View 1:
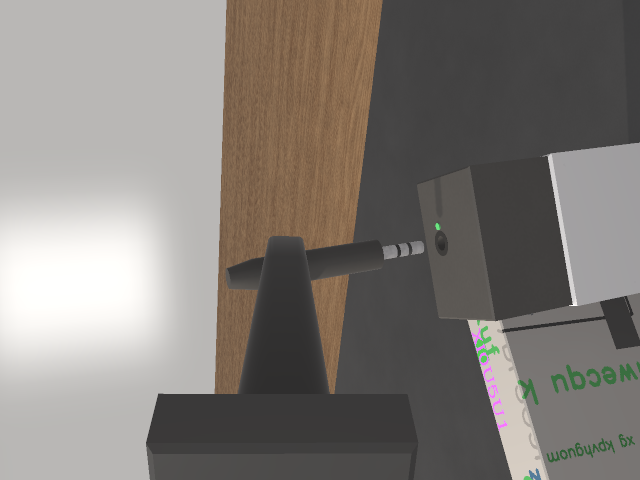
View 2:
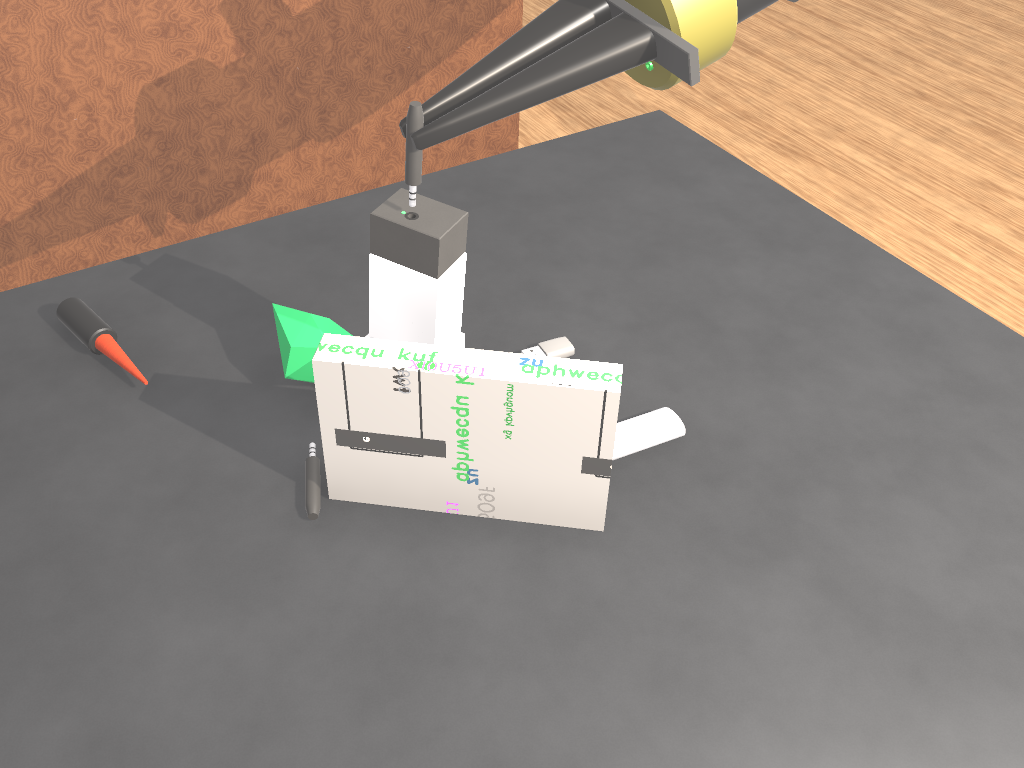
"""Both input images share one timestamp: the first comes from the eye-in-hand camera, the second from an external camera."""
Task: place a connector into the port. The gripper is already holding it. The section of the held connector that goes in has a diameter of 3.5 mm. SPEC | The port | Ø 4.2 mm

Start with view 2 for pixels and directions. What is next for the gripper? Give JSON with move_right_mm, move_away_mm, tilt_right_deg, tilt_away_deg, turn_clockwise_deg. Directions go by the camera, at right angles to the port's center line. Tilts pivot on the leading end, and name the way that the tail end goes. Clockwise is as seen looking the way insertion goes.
{"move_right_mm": -0.1, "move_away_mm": -0.1, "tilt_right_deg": 0, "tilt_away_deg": 0, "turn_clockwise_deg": 0}
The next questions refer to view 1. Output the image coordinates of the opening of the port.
(441, 243)
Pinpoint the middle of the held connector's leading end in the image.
(422, 246)
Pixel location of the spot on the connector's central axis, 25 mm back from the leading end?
(340, 260)
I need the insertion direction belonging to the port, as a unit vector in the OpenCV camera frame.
[0.93, -0.14, 0.34]
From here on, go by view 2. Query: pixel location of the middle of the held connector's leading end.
(412, 205)
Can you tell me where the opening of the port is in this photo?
(411, 216)
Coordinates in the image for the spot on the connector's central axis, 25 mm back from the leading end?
(413, 162)
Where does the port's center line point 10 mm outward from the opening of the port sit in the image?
(412, 199)
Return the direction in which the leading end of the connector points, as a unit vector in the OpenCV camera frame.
[-0.09, 0.74, 0.67]
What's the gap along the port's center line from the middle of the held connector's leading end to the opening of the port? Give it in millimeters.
6 mm
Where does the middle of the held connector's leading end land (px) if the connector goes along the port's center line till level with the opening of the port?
(411, 216)
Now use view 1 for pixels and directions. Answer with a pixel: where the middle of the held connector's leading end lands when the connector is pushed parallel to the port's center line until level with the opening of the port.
(441, 243)
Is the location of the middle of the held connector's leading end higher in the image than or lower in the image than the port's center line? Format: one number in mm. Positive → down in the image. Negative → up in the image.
0
